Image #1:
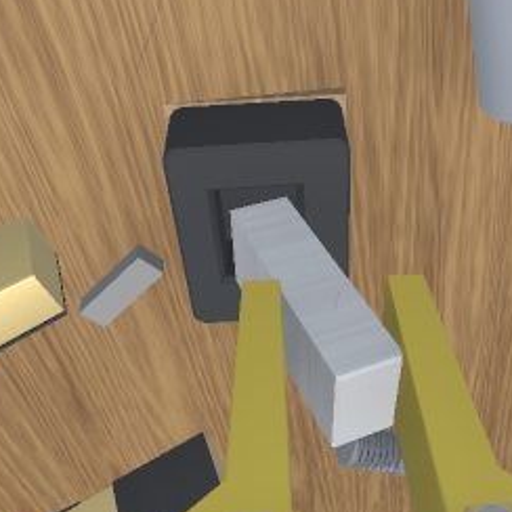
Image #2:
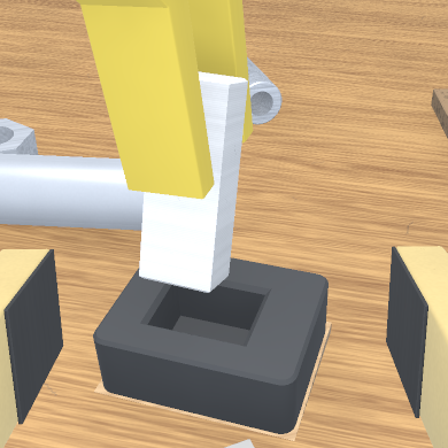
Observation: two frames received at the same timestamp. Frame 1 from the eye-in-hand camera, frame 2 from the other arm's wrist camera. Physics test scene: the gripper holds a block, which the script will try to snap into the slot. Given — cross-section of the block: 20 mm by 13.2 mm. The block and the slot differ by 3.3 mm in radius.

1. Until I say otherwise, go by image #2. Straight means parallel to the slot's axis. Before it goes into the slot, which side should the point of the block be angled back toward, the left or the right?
It should be angled back toward the right.

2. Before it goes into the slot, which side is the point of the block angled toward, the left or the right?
It's angled toward the left.

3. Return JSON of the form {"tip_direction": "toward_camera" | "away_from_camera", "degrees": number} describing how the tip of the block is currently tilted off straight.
{"tip_direction": "toward_camera", "degrees": 19}

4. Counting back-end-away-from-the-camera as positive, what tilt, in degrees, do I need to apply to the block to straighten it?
-19 degrees

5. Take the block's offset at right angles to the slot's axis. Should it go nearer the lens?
Yes

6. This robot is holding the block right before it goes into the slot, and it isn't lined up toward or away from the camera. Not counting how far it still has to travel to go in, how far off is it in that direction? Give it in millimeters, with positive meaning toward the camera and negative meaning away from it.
-3 mm

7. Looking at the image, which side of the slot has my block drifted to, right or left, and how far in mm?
Left, 6 mm

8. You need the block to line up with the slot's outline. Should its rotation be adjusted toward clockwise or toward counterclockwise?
It should be adjusted toward counterclockwise.

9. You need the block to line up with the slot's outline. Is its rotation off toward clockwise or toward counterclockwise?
It's off toward clockwise.

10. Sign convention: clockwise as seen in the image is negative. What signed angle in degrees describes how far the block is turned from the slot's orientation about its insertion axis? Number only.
-2
